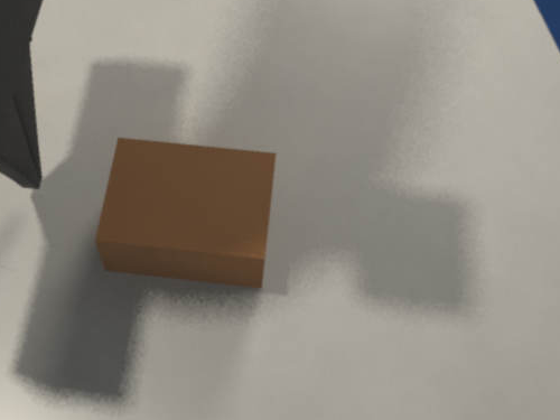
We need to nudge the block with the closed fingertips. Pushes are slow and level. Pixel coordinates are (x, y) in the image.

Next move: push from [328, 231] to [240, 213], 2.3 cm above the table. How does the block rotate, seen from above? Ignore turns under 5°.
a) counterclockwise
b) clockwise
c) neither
c
